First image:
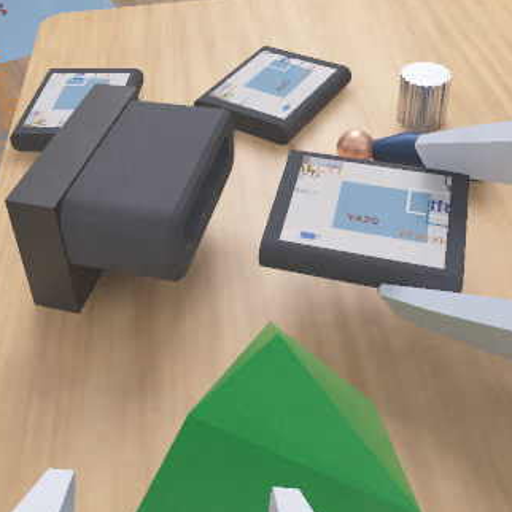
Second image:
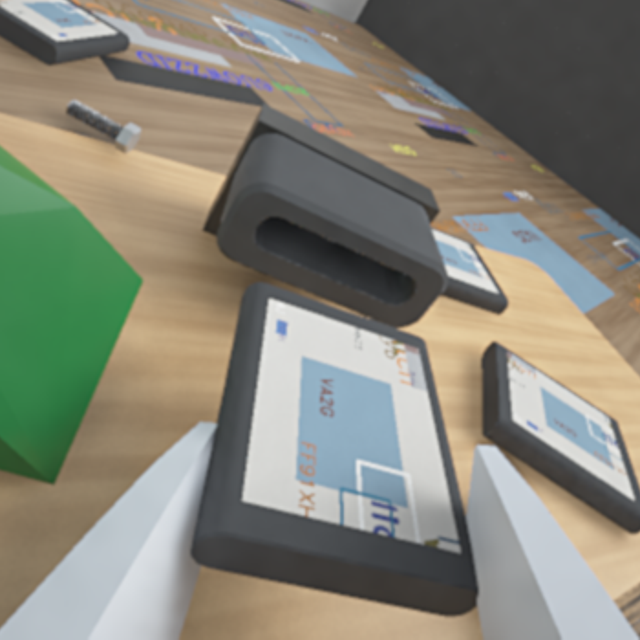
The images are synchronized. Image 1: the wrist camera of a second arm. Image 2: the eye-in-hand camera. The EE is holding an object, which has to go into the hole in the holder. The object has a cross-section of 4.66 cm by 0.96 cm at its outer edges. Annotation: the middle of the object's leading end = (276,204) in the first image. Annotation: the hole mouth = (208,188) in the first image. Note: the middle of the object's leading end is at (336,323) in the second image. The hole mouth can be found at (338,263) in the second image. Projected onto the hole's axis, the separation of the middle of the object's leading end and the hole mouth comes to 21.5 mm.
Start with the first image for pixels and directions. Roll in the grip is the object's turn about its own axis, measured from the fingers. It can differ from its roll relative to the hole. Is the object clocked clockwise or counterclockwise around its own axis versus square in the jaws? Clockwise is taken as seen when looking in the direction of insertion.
Clockwise
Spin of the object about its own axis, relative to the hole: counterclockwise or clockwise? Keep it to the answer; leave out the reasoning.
Counterclockwise
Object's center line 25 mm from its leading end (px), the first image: (359,217)
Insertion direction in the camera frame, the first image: [-0.94, -0.11, 0.32]
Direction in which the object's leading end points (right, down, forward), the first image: [-0.94, -0.14, 0.31]
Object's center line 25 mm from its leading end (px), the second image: (339,413)
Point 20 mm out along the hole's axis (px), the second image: (341,312)
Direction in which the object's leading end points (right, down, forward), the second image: [-0.03, -0.50, 0.87]
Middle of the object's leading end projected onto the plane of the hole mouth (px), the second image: (334,269)
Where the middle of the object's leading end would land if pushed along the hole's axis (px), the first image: (208,194)
